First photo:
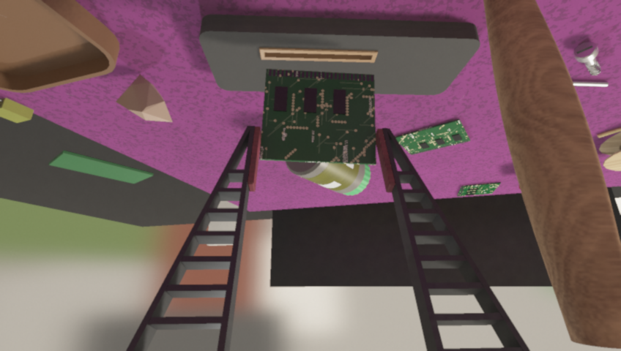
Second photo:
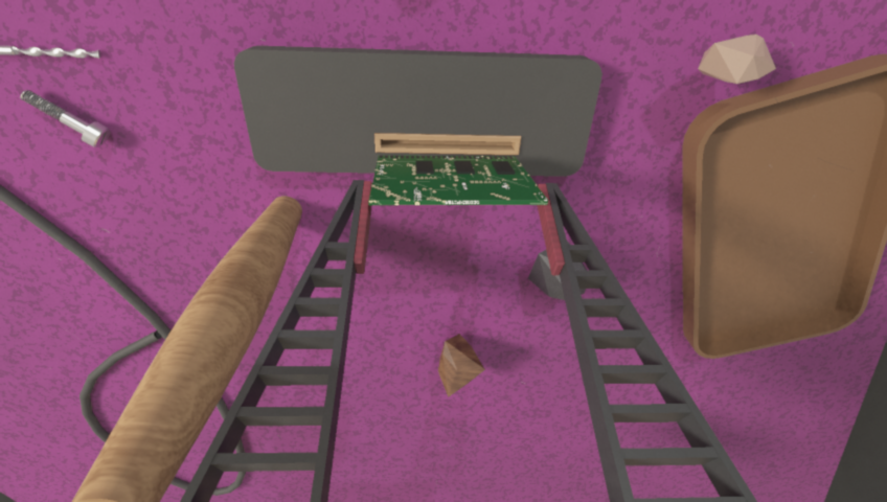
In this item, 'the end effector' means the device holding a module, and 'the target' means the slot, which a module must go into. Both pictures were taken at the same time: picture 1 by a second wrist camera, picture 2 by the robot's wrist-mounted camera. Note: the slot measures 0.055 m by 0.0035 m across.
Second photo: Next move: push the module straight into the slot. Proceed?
No. Swing the module's rear end 3 degrees to the left and 4 degrees further from the camera, pivoting on its leading end. Move the module 0.9 mm to the right and 1.2 mm nearer to the camera. Then slide it straight in.

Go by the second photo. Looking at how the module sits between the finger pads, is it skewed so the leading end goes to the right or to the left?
Left
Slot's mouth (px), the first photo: (318, 56)
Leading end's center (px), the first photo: (320, 72)
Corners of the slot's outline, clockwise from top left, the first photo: (263, 52), (372, 55), (371, 60), (264, 57)
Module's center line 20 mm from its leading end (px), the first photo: (319, 109)
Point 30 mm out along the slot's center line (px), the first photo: (319, 107)
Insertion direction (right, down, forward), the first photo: [-0.01, -0.95, 0.33]
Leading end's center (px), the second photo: (447, 157)
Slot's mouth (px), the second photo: (448, 144)
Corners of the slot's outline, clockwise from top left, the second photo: (380, 139), (515, 142), (514, 150), (380, 147)
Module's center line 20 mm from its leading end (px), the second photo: (451, 174)
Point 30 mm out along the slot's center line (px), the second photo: (451, 173)
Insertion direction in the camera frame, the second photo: [-0.03, -0.55, 0.84]
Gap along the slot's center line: 10.8 mm
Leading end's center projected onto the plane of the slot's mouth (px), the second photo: (446, 148)
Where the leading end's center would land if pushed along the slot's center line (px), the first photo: (320, 54)

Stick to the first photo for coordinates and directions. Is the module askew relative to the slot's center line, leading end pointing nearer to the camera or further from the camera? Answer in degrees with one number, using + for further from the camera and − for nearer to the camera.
-4

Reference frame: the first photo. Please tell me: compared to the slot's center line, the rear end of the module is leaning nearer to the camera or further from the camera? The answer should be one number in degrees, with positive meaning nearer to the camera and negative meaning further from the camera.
-4

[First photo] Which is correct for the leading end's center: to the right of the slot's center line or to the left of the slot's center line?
Right

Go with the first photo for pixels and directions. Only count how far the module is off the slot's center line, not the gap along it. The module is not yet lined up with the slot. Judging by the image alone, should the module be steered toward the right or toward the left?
Toward the left
